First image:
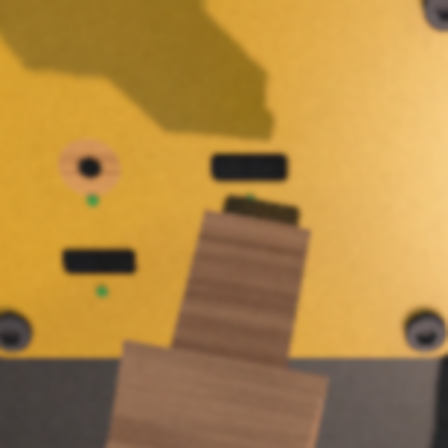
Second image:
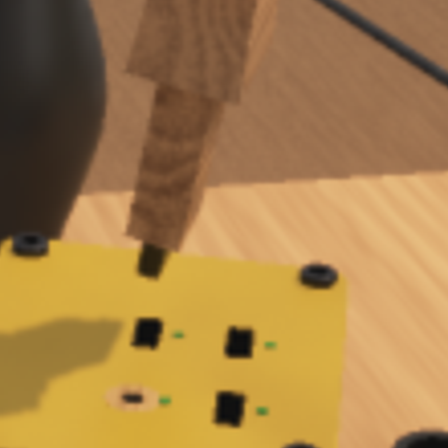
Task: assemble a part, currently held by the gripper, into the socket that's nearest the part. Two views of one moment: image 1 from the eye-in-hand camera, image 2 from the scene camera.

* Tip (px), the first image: (262, 211)
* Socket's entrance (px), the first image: (249, 167)
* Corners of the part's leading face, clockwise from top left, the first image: (226, 192), (300, 206), (296, 229), (223, 215)
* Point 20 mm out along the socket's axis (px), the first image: (245, 240)
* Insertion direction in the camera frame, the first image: [0.00, -0.66, 0.75]
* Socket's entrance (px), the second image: (147, 332)
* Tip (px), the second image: (154, 262)
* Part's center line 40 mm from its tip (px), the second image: (200, 54)
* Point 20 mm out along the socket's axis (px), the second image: (155, 225)
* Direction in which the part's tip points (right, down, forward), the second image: [-0.19, 0.83, 0.52]
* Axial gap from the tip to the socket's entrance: 12.2 mm
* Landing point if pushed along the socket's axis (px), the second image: (149, 327)
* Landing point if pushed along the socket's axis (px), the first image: (263, 168)
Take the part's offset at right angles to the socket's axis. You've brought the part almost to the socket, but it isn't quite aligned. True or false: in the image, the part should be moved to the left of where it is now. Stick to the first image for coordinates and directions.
True
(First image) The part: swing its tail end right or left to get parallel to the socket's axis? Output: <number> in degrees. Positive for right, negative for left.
+6.2
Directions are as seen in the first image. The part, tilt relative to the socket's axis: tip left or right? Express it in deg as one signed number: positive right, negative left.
+6.2
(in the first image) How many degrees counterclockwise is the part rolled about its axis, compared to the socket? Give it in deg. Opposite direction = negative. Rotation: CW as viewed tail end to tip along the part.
-8.5
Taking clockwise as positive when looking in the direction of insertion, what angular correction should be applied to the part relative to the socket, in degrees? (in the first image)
-8.5°
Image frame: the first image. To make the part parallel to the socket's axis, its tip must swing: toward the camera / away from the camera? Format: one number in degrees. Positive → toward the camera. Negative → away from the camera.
-7.9
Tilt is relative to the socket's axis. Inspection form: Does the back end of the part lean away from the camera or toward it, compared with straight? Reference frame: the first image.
The back end leans 7.9° away from the camera.
